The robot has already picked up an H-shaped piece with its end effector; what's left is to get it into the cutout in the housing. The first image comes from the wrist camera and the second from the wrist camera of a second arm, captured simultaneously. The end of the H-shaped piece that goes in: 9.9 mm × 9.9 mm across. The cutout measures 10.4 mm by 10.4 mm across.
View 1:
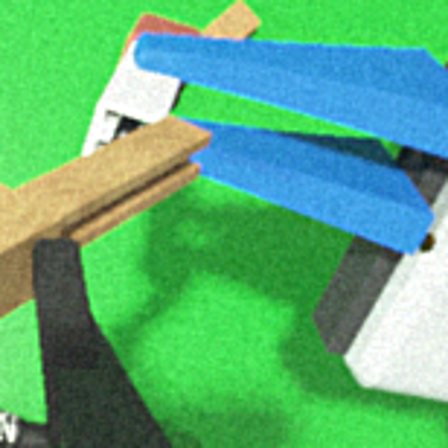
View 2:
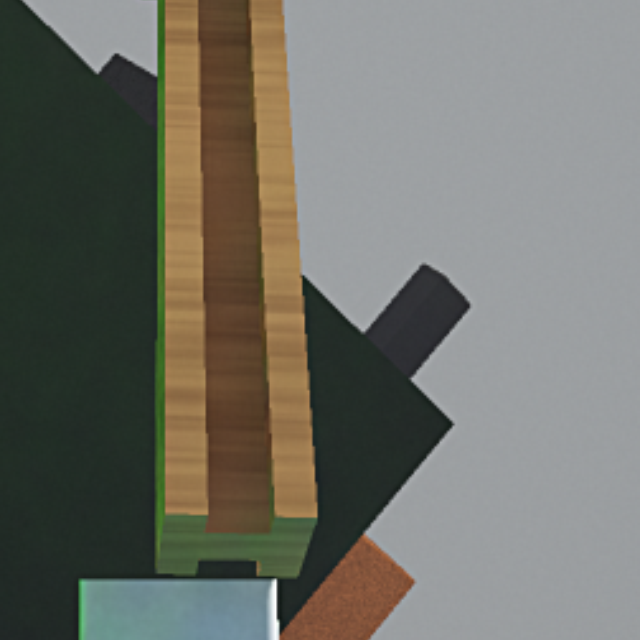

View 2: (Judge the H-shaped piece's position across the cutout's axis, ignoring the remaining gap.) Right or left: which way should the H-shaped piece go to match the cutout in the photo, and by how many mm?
Left, 4.0 mm

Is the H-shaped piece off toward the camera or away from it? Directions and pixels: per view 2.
toward

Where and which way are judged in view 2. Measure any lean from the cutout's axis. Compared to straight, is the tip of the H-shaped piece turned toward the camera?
Yes

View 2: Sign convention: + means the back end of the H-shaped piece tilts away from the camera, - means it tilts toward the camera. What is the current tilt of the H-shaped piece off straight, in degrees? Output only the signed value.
+21
